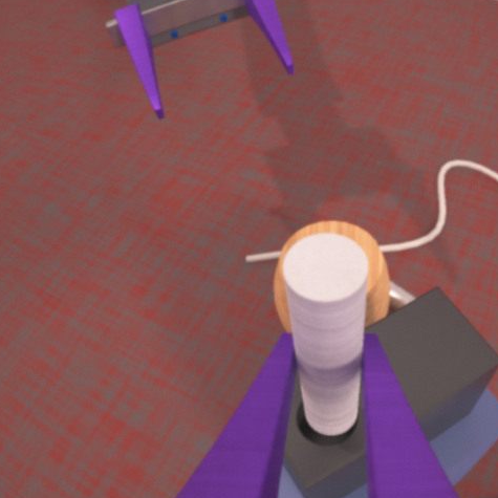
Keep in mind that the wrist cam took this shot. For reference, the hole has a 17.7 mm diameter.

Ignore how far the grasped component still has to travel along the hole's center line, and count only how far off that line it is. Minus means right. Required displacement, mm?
1.4 mm
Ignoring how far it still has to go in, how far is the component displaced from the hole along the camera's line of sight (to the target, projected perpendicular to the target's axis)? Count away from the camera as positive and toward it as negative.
-2.4 mm
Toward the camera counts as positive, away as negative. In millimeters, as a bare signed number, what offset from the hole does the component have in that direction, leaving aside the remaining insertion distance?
2.4
